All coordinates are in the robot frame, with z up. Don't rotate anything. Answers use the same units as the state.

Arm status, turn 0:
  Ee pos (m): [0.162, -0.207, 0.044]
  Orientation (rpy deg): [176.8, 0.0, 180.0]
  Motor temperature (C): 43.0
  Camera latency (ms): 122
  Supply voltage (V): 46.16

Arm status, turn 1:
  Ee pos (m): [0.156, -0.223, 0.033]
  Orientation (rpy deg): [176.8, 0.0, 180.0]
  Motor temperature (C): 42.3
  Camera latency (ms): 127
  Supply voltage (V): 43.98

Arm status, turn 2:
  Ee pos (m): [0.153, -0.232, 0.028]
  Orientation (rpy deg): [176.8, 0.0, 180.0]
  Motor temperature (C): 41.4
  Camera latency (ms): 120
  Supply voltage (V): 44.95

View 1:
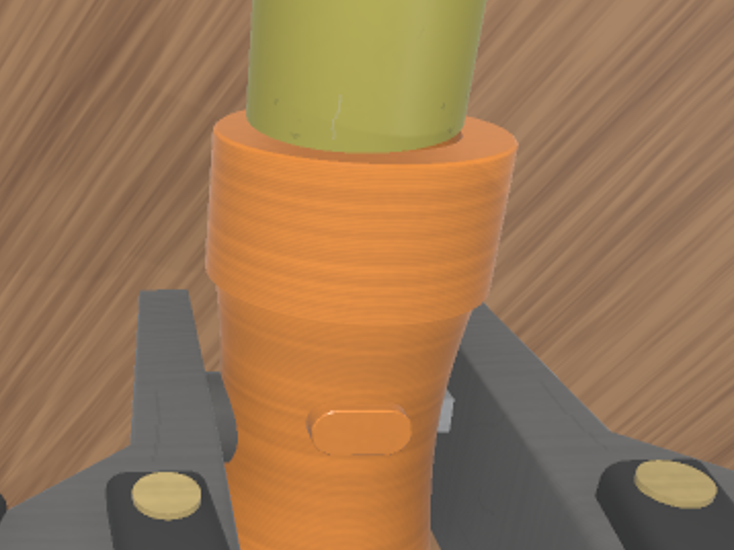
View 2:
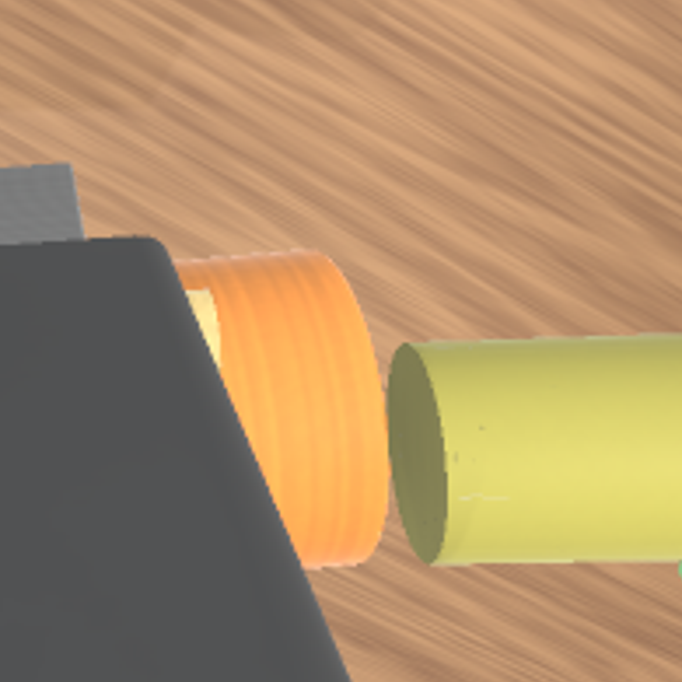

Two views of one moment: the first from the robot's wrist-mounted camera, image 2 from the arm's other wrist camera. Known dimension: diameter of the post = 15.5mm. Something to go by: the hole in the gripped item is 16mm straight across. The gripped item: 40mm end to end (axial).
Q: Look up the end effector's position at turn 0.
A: [0.162, -0.207, 0.044]

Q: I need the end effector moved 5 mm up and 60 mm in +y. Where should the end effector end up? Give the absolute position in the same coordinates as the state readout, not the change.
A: [0.153, -0.172, 0.033]
